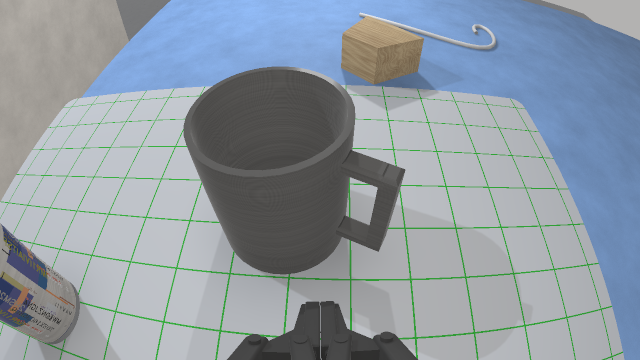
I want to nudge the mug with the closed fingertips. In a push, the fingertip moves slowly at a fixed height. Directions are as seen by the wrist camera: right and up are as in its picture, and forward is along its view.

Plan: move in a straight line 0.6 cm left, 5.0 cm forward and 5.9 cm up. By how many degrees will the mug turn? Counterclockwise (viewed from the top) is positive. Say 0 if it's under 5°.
11
